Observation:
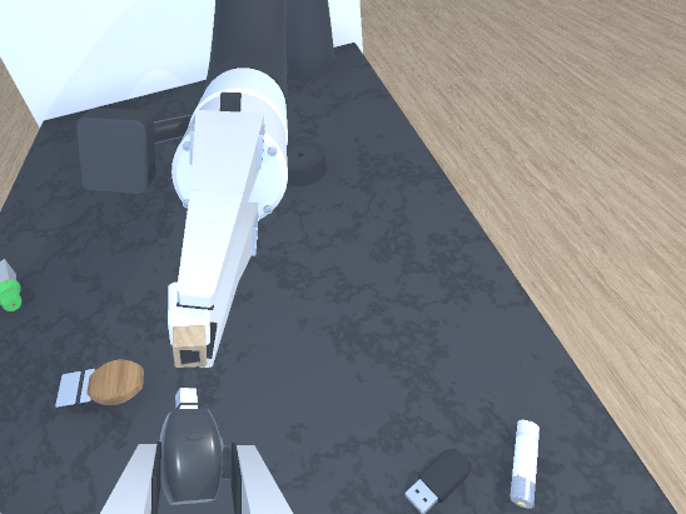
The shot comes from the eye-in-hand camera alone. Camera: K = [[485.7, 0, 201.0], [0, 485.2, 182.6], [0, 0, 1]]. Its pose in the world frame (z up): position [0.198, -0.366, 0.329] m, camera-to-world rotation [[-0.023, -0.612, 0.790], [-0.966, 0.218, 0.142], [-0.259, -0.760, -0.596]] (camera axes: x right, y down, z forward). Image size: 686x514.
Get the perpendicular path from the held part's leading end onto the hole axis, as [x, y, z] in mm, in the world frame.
[0.2, -0.5, -3.5]
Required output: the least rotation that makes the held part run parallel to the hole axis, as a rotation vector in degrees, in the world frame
[0, 13, 1]
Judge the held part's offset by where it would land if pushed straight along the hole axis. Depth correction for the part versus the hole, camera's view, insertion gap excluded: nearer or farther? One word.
farther
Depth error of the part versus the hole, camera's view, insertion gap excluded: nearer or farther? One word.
nearer
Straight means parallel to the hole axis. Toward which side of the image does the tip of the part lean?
Left
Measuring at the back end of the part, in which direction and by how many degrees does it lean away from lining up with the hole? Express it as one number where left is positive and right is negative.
-3°
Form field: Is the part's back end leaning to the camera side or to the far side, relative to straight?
The back end leans 13° to the far side.
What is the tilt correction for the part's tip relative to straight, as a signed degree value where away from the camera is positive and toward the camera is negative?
+13°
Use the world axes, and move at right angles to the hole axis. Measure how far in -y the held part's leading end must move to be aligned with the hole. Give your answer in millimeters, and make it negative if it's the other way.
0.5
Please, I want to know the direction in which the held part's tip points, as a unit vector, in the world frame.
[0.96, -0.01, 0.28]
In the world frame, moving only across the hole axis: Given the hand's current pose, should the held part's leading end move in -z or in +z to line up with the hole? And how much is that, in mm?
-z, 3.5 mm
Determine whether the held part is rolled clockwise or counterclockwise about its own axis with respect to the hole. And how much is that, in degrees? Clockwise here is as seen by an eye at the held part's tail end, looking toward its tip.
Clockwise, 13 degrees
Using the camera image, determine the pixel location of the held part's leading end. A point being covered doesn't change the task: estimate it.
x=185, y=390
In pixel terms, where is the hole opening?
x=190, y=356
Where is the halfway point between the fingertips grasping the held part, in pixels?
x=196, y=463
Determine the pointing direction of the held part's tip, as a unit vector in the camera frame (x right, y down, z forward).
[-0.08, -0.80, 0.59]
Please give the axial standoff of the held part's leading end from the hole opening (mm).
12.3 mm
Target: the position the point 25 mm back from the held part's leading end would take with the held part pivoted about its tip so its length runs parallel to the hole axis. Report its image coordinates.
x=187, y=490
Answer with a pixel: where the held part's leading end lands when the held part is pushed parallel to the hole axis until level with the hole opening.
x=185, y=351
